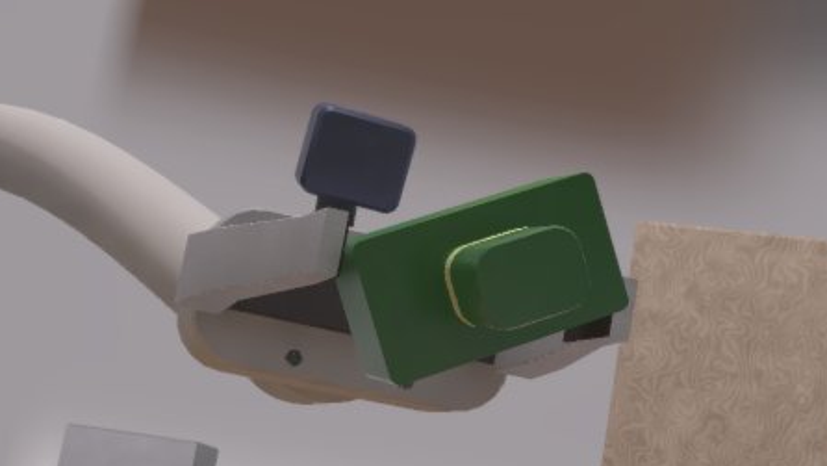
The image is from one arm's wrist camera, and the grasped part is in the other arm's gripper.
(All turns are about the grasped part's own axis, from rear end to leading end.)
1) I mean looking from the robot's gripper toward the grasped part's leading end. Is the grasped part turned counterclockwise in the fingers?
No
